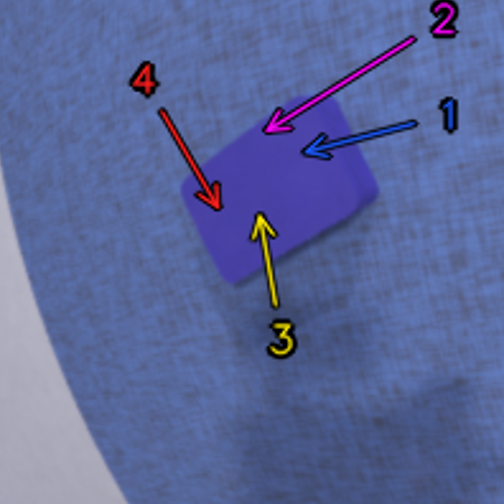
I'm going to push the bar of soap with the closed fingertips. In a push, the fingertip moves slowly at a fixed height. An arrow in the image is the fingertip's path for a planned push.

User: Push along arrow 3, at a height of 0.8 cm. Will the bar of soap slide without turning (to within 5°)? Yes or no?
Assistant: No
